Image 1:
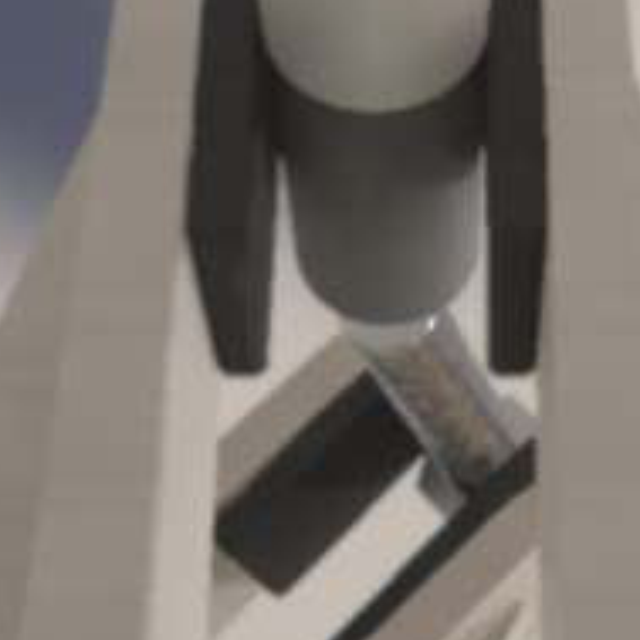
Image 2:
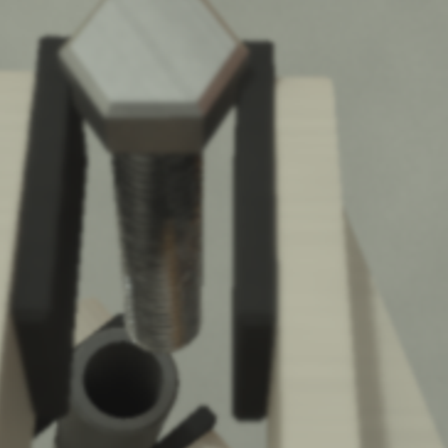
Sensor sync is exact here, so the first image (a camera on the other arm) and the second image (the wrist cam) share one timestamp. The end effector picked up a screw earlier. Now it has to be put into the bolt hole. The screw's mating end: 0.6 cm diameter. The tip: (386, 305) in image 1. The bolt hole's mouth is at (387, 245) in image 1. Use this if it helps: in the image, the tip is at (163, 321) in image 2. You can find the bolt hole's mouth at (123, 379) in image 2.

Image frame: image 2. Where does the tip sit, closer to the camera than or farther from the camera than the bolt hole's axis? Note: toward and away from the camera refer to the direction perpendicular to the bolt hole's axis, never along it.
farther

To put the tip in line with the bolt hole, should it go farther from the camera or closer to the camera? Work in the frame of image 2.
closer

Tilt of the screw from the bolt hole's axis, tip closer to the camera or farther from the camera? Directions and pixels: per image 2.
closer

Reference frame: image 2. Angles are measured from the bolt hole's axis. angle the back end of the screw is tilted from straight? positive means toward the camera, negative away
-8°

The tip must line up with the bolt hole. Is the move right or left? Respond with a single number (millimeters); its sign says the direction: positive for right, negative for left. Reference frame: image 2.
-1

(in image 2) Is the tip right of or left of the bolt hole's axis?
right

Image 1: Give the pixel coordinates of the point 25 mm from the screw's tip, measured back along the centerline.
(479, 450)

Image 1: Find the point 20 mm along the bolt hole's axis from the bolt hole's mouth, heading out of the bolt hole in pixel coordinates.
(394, 397)

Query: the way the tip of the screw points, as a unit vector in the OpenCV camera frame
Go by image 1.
[-0.21, -0.44, -0.87]

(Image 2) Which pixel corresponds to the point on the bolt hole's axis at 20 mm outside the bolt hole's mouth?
(150, 301)

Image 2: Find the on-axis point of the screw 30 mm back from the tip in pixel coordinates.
(154, 69)

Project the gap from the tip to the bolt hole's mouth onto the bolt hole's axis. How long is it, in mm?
12 mm

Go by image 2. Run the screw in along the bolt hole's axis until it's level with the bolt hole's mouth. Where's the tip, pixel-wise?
(146, 365)

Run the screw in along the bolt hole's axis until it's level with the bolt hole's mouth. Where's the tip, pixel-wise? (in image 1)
(381, 206)

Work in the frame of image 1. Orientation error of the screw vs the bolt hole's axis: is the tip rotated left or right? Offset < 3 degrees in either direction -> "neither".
left
